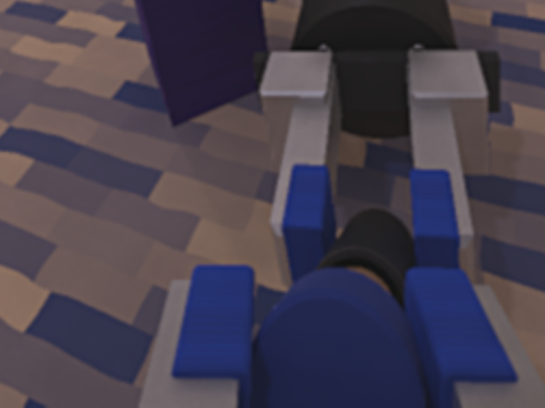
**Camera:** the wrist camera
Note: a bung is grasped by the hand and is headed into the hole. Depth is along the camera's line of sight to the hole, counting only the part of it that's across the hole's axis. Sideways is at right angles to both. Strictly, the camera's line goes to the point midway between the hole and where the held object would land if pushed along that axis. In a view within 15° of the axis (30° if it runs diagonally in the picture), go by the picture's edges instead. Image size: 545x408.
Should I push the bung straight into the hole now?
Yes. It's lined up and straight, so guide it straight in.
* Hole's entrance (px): (359, 312)
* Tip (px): (358, 313)
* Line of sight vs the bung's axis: 17 degrees
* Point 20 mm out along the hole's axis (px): (345, 353)
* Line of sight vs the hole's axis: 17 degrees
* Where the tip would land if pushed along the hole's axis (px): (359, 311)
